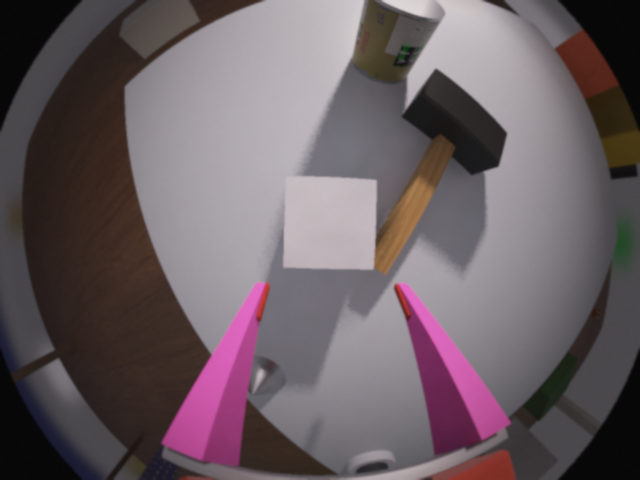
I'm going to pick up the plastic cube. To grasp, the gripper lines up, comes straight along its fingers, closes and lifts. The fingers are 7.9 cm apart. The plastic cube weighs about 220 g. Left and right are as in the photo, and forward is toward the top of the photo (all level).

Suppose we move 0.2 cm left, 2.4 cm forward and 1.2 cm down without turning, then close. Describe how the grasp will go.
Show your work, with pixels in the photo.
Open fingertips: [269, 245] and [387, 246]
Their height above the table: 6.5 cm
Way in: clear.
Between the pads: nothing. They close 0.3 cm short of it.
Answer: The fingers miss it, and close on air.
